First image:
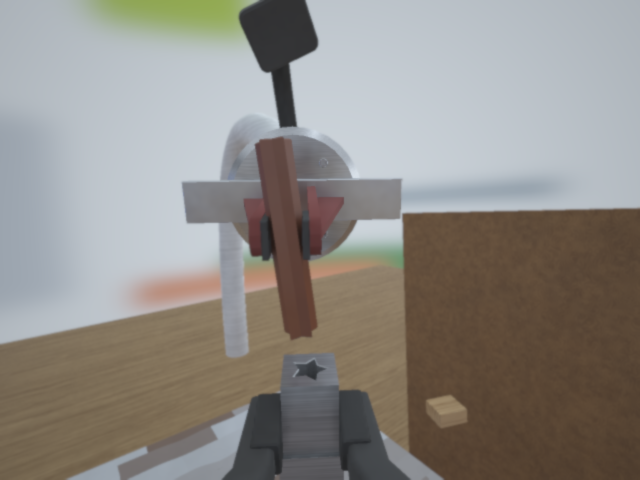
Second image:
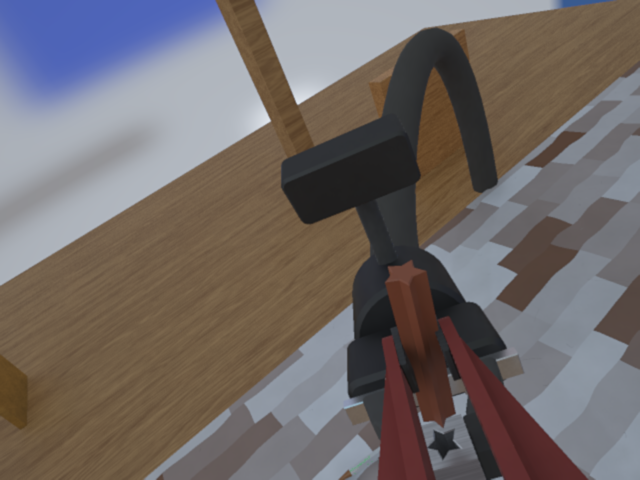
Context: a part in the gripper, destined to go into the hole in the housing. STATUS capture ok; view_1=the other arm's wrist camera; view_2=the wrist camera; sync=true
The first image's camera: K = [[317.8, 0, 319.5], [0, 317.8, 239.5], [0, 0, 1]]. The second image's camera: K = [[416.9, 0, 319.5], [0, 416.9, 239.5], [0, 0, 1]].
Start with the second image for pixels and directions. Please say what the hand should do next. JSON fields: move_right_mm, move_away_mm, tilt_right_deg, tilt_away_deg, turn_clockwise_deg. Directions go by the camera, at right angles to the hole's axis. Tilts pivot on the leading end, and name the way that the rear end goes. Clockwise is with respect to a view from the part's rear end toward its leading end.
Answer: {"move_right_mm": -2.4, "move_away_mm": -0.4, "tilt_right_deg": -6, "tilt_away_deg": 4, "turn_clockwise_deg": 20}
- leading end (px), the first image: x=301, y=333
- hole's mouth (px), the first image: x=309, y=368
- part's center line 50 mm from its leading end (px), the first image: x=279, y=183
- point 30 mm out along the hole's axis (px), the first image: x=307, y=287
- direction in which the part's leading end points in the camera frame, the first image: [0.13, 0.98, 0.17]
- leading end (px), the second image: x=438, y=414
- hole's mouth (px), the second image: x=443, y=442
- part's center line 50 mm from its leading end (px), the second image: x=412, y=307
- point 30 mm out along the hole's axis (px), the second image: x=418, y=387
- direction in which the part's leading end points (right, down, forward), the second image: [0.29, 0.82, 0.49]
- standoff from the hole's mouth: 14 mm
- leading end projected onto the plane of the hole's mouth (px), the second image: x=448, y=438
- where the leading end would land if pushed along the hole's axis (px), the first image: x=302, y=370
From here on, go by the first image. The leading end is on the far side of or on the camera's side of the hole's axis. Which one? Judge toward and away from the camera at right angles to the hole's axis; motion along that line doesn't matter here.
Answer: camera's side
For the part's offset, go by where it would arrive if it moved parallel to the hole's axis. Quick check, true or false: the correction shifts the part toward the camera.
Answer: False
